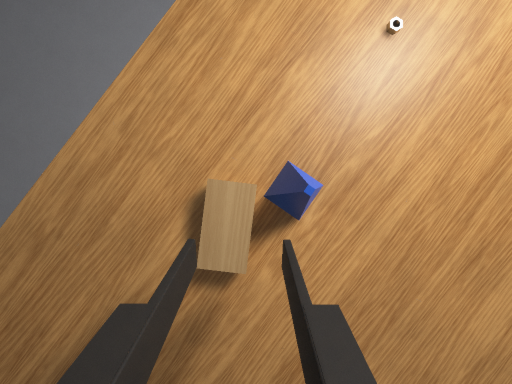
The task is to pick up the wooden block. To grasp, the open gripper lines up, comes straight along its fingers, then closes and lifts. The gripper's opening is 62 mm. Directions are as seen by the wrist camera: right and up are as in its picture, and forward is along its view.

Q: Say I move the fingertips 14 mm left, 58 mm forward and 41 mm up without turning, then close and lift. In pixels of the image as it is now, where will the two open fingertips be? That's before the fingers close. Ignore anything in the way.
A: [198, 194] and [260, 195]

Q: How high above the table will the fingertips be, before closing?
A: 18 mm

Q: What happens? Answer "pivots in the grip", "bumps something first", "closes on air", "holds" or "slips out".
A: holds

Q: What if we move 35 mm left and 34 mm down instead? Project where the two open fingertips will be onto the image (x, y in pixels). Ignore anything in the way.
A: [148, 299] and [233, 300]

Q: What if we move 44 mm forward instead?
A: [209, 239] and [276, 239]

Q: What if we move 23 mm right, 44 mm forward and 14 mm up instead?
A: [233, 224] and [300, 225]

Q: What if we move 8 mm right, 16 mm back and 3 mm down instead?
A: [202, 264] and [297, 265]

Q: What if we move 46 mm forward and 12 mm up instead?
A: [210, 225] and [276, 226]

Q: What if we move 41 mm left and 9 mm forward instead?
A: [146, 249] and [227, 249]

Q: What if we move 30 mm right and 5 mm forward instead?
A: [238, 250] and [320, 251]

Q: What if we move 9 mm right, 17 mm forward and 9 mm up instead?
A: [214, 235] and [291, 236]
